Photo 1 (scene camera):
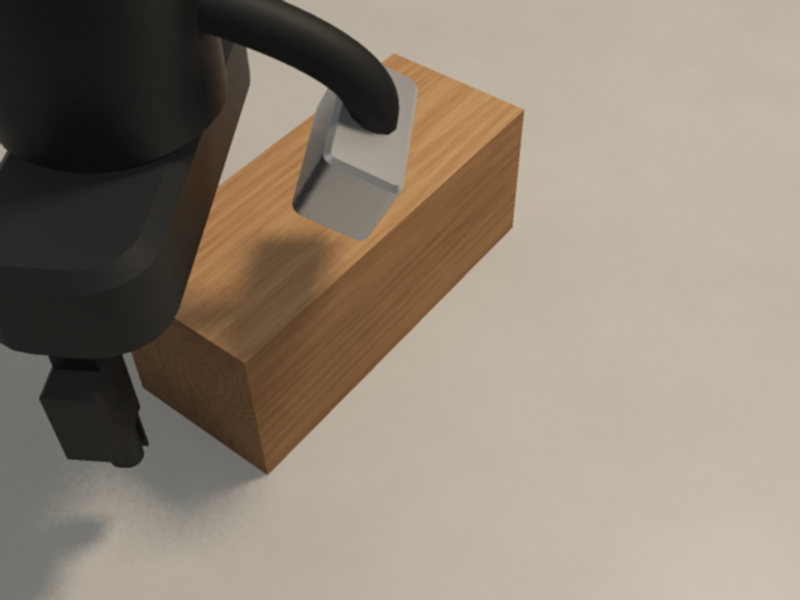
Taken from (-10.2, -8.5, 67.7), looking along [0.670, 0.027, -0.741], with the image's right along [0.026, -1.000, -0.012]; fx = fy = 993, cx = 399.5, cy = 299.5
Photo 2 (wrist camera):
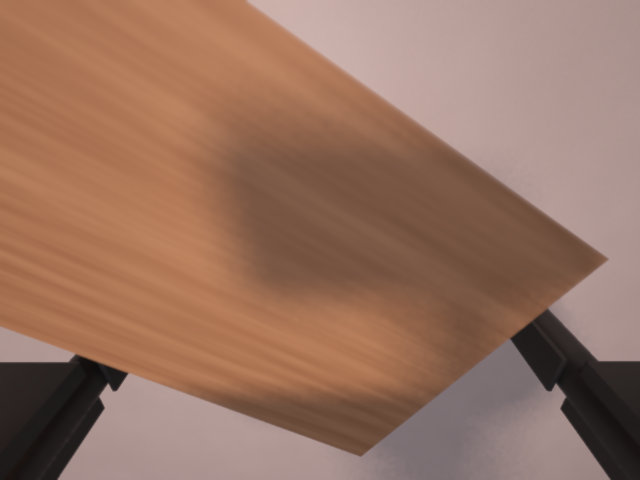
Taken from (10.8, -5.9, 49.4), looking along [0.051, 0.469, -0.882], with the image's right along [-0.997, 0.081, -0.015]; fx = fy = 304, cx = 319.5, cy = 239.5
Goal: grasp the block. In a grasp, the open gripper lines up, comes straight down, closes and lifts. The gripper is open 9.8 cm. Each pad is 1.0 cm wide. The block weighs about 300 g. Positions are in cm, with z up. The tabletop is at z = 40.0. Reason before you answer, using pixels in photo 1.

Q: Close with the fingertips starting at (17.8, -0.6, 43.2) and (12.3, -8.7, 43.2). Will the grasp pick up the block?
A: Open fingertips: (214, 182) and (431, 292)
Their height above the table: 3.2 cm
Way in: clear.
The fingers overlap it by 2.6 cm from their tips.
Width at the pads: 5.8 cm
Once gripped, the pads press on it head-on.
Weight: about 300 g
Center of mass: (335, 247), 0.1 cm horizontally from the middle of where it's gripped
The pads can hold that.
Answer: Yes
